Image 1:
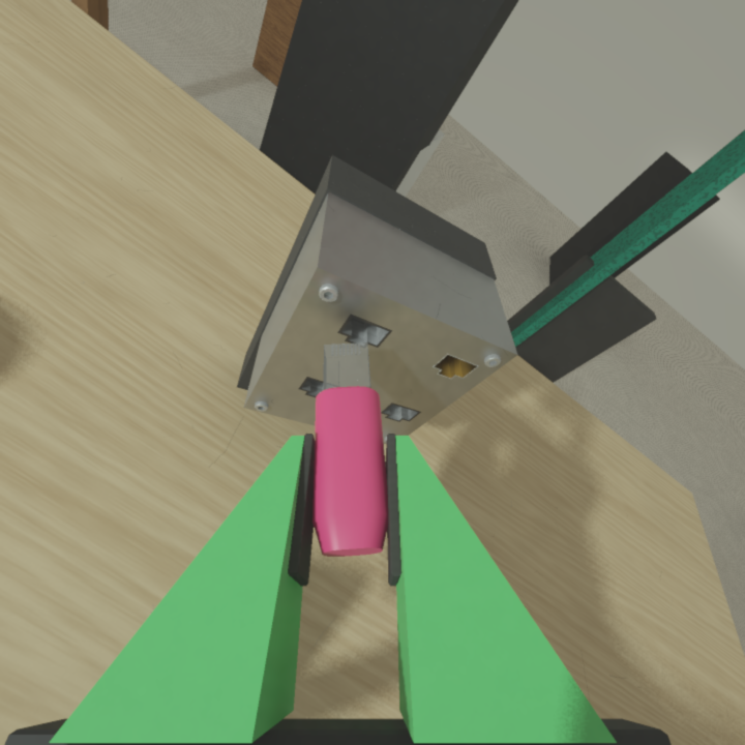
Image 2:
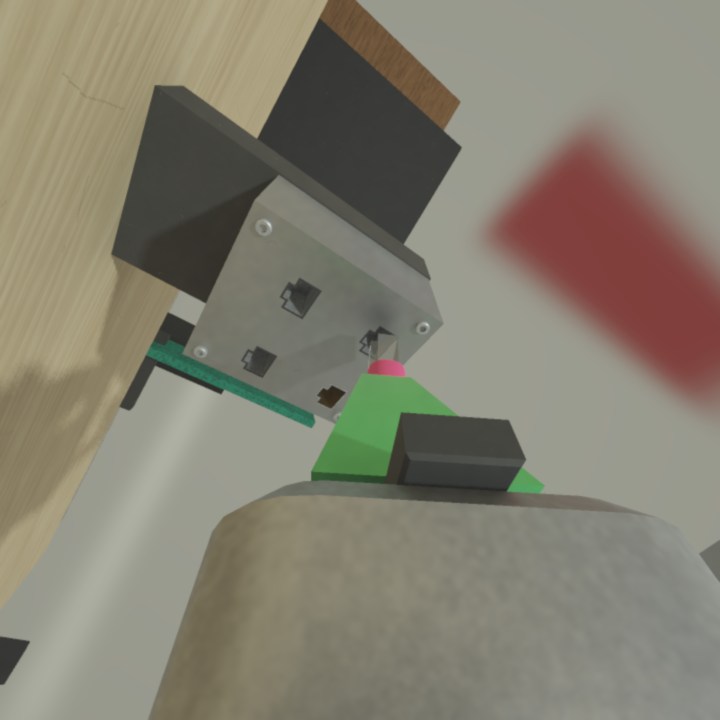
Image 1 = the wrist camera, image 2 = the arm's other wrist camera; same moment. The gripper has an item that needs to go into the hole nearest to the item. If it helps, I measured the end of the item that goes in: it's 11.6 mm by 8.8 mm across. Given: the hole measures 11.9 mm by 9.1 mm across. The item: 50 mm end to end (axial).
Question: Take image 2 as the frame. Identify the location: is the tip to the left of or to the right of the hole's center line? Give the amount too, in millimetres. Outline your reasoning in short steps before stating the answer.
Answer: Tip at (385, 347), hole at (378, 344)
Gap along the axis ≈ 8.7 mm
Pushed straight in, it lands at (384, 333)
Its miss has a component of 7.0 px right
Scale that way ≈ 2.69 px/mm
Offset = 7.0 / 2.69 = 2.6 mm
=> right, 2.6 mm

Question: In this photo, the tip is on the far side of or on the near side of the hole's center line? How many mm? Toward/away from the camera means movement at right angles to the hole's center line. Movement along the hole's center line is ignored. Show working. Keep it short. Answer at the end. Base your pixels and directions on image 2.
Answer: Image 2: tip at (385, 347), hole at (378, 344)
Image 1: tip at (346, 350), hole at (364, 331)
Let g be the gap along the axis, d the offset away from image 2's camera, and s the offset to the right in image 2
s ≈ 2.6 mm
In image 2 it looks 1.3 mm out along the axis: 0.58 g + 0.82 d - 0.01 s = 1.3
In image 1 it looks 5.2 mm out along the axis: 0.72 g - 0.15 d - 0.67 s = 5.2
Solving: g = 8.7 mm, d = -4.5 mm
=> near side, 4.5 mm

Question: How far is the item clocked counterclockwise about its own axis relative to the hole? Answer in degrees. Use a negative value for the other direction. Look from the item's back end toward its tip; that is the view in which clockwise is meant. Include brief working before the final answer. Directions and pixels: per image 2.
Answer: Across its tip, its midline runs from (373, 346) to (398, 348)
Matched to the hole, that would run from (375, 341) to (395, 353)
So it's rolled about 29° counterclockwise
=> 29

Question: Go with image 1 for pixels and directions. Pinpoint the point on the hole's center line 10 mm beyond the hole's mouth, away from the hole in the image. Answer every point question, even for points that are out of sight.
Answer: (364, 358)

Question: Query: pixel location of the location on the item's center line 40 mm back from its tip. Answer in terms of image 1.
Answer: (351, 500)

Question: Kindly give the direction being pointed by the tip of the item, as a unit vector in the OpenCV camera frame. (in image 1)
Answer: [-0.06, -0.83, 0.56]

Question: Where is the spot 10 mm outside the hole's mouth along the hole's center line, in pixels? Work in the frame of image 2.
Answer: (379, 360)

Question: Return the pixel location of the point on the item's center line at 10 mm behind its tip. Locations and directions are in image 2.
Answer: (385, 366)

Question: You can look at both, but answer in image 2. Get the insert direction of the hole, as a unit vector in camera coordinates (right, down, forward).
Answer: [0.01, -0.61, 0.79]

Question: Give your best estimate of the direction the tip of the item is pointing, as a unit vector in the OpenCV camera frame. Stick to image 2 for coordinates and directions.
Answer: [0.07, -0.66, 0.75]

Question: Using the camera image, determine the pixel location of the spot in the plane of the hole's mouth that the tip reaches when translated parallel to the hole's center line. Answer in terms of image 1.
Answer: (347, 327)

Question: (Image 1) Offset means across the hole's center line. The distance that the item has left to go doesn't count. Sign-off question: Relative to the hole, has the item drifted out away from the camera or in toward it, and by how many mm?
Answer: In toward the camera, 1.4 mm
